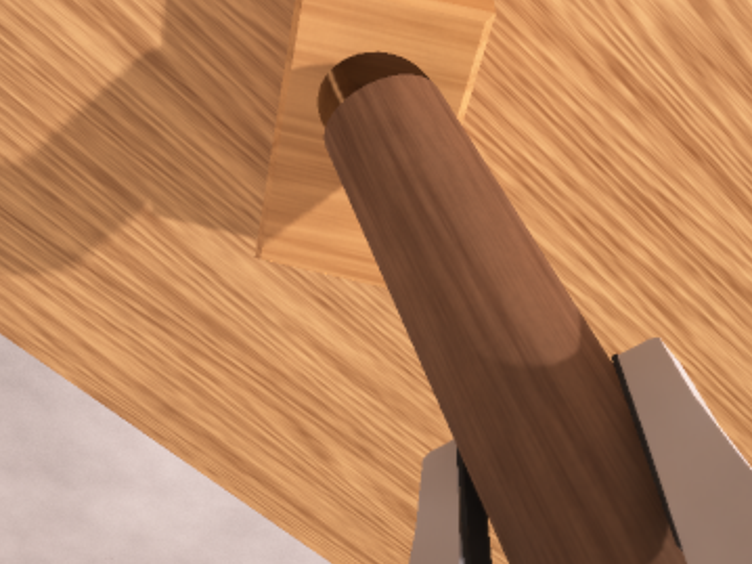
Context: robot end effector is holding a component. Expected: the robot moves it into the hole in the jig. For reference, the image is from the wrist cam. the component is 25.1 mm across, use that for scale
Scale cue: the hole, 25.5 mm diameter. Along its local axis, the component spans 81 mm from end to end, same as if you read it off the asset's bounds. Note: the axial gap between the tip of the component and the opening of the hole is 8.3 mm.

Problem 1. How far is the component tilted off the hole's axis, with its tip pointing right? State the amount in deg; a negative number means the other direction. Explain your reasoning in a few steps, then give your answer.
Tip at (383, 121)
50 mm back along its center line: (511, 360)
If it were straight, that would be at (353, 314)
The difference has a component of 174.2 px right
At about 7.13 px/mm, that's 174.2 / 7.13 = 24.4 mm
Its rear end leans asin(24.4 / 50) = 29° that way, so its tip points left
Answer: -29
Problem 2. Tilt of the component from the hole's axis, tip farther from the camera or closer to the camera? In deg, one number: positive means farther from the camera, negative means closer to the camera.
-16
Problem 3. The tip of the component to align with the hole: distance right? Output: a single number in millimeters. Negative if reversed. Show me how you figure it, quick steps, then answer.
Tip at (383, 121), hole at (377, 107)
Gap along the axis ≈ 8.3 mm
Pushed straight in, it lands at (387, 101)
Its miss has a component of 8.4 px right
Scale that way ≈ 4.81 px/mm
Offset = 8.4 / 4.81 = 1.7 mm
Answer: -1.7
